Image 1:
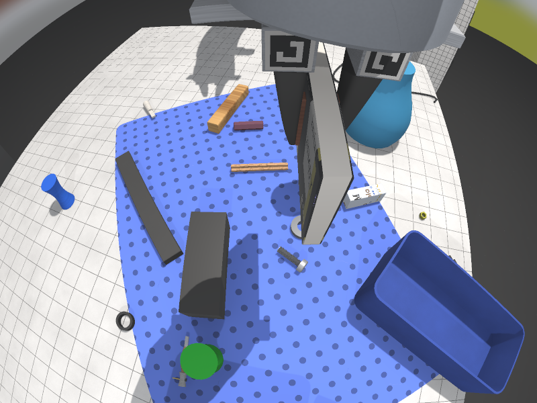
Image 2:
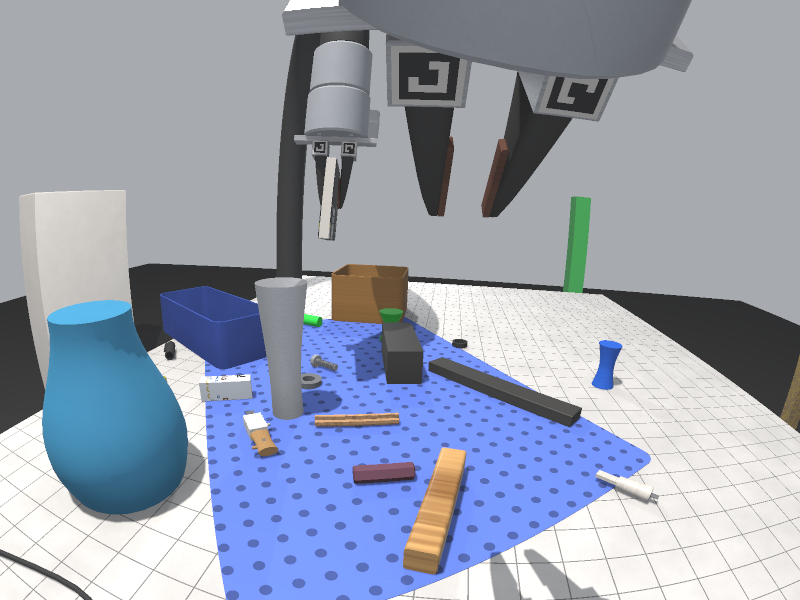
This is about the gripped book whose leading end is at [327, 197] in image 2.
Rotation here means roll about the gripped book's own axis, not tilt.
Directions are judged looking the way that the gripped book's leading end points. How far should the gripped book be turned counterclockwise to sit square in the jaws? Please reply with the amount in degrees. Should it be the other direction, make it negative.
-2
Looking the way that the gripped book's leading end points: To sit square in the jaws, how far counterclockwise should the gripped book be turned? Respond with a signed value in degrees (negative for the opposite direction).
-2
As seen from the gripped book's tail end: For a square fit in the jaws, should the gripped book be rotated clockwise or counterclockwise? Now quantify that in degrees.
clockwise, 2 degrees
